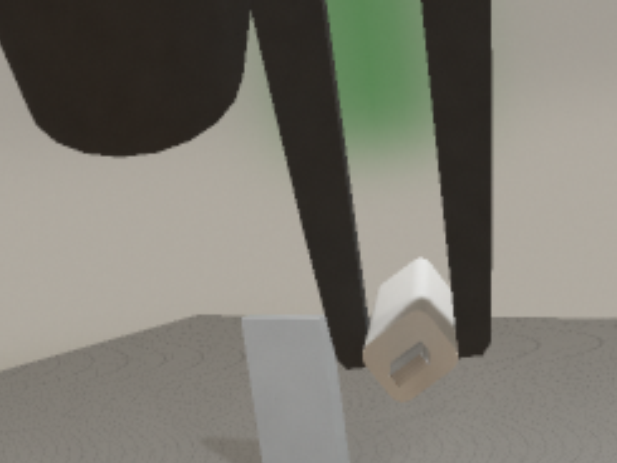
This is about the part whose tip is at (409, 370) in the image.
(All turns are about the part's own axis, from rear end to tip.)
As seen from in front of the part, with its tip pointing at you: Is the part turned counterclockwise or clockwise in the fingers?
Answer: counterclockwise
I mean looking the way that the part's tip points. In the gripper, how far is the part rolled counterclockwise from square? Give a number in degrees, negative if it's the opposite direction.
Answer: -31
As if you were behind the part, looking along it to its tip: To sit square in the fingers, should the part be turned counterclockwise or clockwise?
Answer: counterclockwise
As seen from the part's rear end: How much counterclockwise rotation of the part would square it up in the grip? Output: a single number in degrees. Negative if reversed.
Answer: 31
